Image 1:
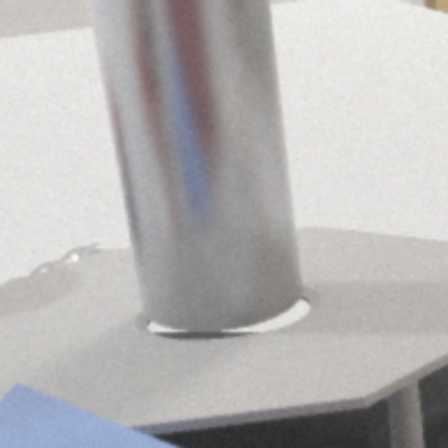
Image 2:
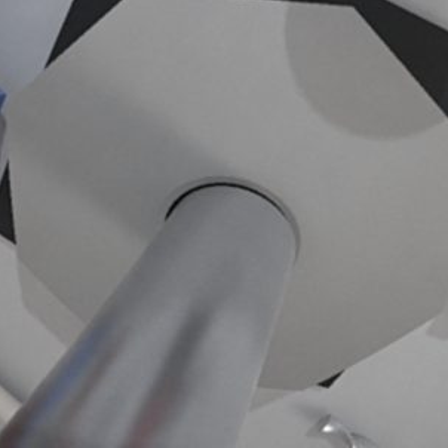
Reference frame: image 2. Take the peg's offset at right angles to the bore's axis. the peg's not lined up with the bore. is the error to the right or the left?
to the right
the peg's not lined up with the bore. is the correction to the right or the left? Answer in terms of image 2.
to the left
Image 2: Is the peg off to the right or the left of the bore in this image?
The right
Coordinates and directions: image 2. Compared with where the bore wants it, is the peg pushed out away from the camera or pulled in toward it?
Pulled in
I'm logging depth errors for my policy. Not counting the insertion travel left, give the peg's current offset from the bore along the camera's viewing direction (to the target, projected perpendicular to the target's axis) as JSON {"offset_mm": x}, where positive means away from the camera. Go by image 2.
{"offset_mm": -0.9}
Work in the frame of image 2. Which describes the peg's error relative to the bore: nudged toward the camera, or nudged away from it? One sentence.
It's nudged toward the camera.
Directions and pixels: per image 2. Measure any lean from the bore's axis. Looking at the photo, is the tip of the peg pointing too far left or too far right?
It's pointing too far right.
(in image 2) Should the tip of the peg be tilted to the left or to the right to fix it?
The tip should be tilted to the left.
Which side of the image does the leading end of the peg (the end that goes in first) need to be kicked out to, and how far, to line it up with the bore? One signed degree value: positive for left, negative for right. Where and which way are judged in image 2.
7°
